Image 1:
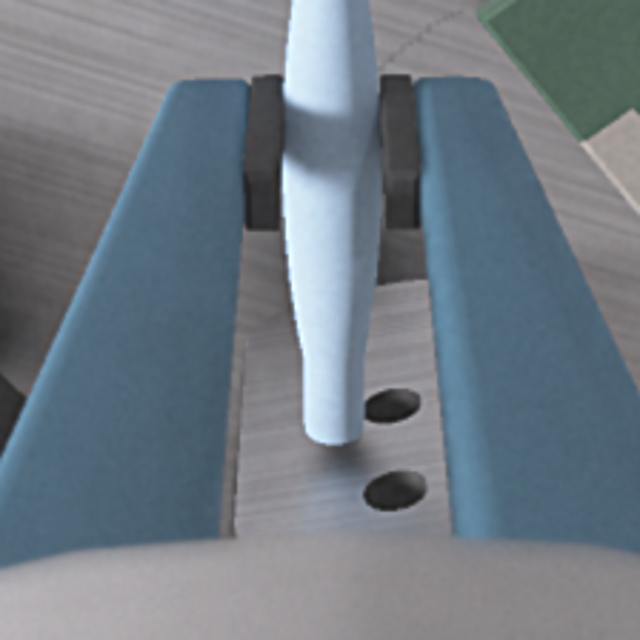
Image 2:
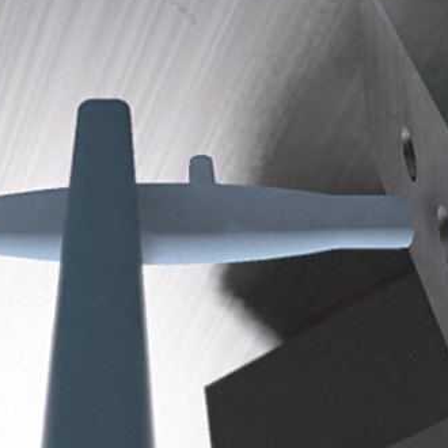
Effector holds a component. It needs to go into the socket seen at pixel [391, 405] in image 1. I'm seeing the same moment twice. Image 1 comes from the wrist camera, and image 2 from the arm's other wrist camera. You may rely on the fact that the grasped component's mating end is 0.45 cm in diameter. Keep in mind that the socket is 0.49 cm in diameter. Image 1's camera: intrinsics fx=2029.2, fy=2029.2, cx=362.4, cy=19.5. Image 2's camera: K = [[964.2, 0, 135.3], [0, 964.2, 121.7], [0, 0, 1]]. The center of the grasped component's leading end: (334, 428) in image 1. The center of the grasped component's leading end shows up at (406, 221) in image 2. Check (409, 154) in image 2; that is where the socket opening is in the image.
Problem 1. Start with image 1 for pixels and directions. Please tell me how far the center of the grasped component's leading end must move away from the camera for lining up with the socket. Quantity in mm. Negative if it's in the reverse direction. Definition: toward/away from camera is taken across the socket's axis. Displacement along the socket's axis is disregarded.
3.3
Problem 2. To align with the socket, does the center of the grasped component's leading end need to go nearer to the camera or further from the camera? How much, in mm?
Further, 3.3 mm
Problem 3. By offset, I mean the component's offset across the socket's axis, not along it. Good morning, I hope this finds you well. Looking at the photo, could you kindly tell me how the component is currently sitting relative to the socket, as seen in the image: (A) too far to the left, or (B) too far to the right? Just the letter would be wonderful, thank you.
A
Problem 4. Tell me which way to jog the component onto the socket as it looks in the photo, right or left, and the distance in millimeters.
Right, 4.6 millimeters
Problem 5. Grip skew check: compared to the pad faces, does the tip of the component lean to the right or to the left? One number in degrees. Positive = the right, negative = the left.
0.0
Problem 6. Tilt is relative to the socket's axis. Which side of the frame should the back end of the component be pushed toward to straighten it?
Left
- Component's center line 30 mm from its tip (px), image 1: (331, 63)
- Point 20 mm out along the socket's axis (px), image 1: (343, 179)
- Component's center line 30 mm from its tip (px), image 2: (58, 224)
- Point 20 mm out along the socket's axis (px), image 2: (182, 190)
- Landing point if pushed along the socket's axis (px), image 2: (421, 218)
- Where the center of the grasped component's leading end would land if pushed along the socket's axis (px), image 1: (337, 442)
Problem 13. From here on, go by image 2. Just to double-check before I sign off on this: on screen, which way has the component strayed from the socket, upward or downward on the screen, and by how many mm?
Downward, 5.6 mm
